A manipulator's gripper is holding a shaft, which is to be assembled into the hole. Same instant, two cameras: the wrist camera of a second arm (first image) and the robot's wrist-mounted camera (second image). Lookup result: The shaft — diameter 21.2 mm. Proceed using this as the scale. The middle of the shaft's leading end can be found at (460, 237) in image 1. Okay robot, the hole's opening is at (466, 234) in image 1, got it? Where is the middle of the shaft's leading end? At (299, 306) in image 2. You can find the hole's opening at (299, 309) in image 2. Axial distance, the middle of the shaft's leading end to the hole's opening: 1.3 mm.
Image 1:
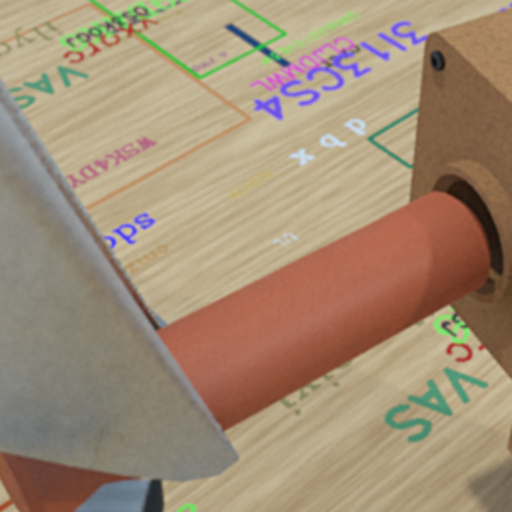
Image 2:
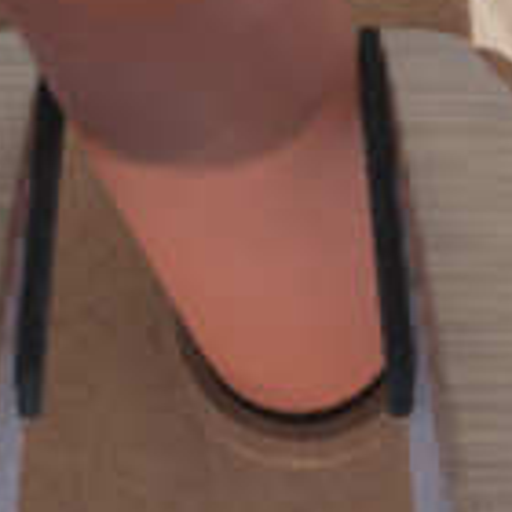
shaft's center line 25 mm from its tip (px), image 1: (361, 290)
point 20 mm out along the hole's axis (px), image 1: (379, 268)
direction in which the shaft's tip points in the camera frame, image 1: [0.80, -0.42, 0.43]
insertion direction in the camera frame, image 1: [0.87, -0.34, 0.35]
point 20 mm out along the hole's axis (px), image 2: (307, 253)
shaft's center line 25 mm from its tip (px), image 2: (272, 234)
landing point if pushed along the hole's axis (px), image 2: (299, 309)
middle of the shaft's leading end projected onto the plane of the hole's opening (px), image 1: (466, 234)

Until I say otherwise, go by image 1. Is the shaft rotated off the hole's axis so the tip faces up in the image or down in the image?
up

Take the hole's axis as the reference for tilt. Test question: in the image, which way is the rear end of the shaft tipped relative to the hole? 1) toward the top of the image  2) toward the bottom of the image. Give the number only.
2

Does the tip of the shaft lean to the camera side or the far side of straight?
It leans to the far side, by 4.9°.

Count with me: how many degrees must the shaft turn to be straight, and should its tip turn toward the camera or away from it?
4.9 degrees, toward the camera.
